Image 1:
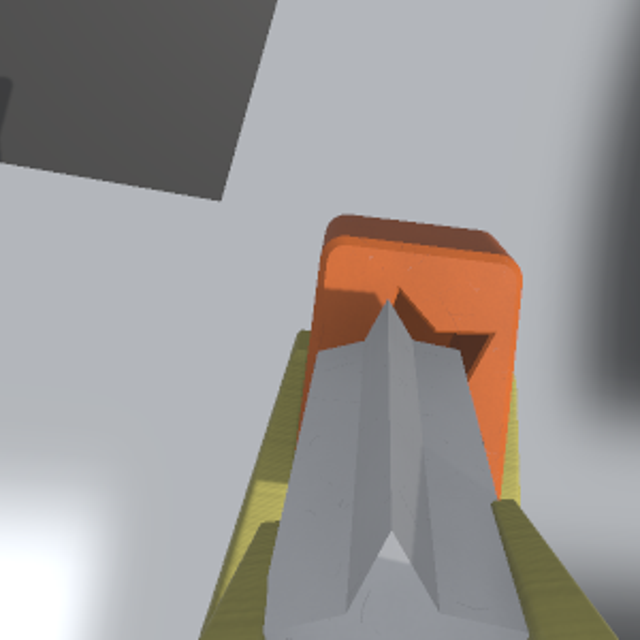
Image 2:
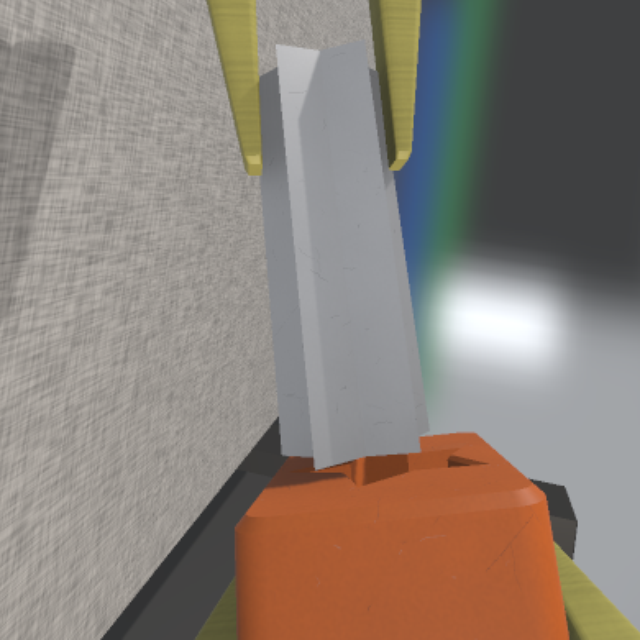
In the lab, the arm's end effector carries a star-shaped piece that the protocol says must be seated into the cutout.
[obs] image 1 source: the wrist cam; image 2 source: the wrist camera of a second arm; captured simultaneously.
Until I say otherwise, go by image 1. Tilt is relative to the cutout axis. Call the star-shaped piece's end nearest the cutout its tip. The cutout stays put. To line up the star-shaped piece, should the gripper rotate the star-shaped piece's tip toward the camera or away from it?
Rotate the tip 2° away from the camera.

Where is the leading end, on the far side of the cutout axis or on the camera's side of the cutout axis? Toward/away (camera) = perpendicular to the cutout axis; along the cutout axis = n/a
Camera's side

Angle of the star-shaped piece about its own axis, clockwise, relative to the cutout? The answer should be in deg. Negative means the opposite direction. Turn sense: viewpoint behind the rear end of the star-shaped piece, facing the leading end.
10

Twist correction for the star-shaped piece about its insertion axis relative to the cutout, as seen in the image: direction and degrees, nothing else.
counterclockwise 10°
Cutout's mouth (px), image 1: (415, 379)
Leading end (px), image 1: (389, 374)
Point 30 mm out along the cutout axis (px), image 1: (425, 431)
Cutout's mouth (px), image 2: (392, 460)
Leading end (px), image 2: (360, 447)
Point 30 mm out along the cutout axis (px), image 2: (379, 326)
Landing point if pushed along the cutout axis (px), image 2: (361, 462)
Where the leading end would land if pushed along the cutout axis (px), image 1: (388, 369)

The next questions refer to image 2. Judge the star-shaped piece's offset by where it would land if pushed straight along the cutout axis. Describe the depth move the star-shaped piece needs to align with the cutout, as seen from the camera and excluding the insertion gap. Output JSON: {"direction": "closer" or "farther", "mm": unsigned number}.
{"direction": "closer", "mm": 1.7}

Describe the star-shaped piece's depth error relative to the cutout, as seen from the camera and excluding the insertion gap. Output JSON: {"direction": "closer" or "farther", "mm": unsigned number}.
{"direction": "farther", "mm": 1.7}
